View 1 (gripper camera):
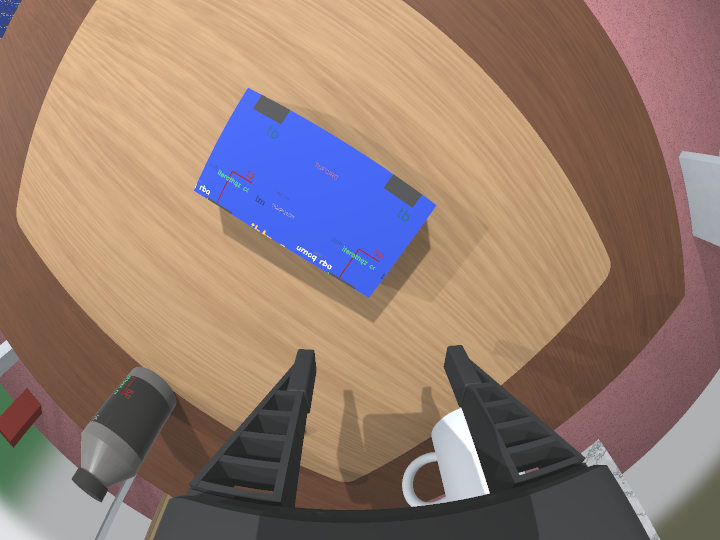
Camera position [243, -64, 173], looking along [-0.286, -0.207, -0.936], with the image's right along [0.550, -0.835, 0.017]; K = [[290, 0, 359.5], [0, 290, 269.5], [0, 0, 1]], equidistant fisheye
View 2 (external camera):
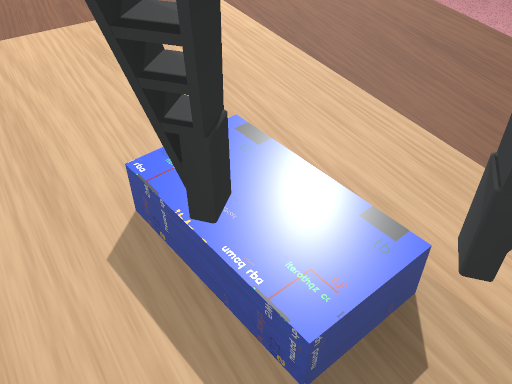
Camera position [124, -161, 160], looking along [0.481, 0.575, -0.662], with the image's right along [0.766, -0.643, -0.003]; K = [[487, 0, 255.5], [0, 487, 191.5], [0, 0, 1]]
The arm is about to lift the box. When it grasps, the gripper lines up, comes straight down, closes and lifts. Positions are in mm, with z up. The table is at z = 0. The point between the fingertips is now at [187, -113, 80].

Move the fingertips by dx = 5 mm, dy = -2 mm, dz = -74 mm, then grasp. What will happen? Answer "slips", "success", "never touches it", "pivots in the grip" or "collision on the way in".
slips
